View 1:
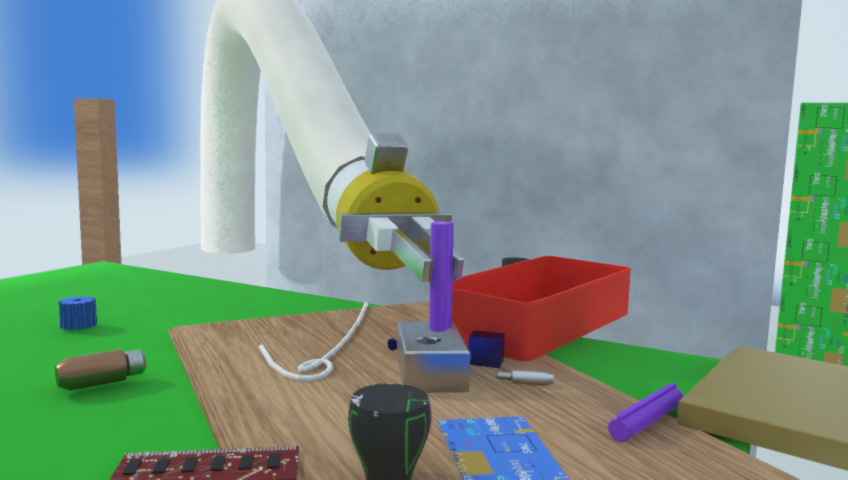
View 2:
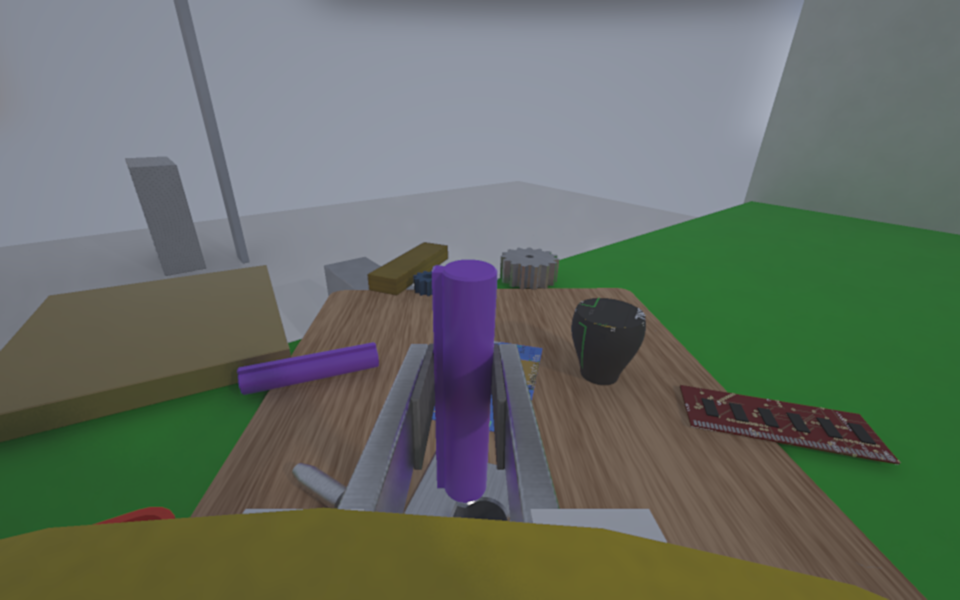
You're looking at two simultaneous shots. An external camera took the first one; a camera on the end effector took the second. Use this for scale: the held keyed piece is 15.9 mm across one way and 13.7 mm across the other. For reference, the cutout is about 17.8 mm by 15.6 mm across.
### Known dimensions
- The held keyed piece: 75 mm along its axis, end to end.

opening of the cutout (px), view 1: (427, 340)
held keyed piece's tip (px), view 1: (438, 329)
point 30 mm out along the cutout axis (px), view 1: (428, 299)
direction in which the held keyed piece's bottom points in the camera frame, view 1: [-0.01, 0.99, 0.15]
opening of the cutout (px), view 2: (483, 519)
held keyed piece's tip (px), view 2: (465, 485)
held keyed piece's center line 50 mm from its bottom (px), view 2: (467, 356)
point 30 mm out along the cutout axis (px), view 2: (486, 450)
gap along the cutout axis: 0.9 cm
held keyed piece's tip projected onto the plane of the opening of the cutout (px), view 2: (465, 505)
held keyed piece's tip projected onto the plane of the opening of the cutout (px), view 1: (438, 341)
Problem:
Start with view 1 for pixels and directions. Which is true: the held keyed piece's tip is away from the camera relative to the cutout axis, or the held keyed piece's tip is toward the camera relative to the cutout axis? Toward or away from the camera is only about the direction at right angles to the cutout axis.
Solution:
toward
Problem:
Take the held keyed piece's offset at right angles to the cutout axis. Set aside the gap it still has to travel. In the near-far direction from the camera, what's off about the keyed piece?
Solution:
It's too near the camera.
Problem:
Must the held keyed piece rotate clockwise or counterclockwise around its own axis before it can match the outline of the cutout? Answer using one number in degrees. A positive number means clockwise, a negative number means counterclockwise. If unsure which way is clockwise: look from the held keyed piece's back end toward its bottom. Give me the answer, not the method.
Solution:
18
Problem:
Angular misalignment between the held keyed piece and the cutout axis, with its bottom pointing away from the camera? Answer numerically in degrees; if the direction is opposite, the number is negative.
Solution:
0
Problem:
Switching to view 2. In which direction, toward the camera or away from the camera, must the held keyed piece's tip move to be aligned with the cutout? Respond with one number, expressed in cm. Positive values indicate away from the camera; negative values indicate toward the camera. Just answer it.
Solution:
-0.5
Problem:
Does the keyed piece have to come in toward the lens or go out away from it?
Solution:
in
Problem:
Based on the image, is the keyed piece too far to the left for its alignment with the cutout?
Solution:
Yes
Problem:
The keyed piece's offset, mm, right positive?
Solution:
-6 mm
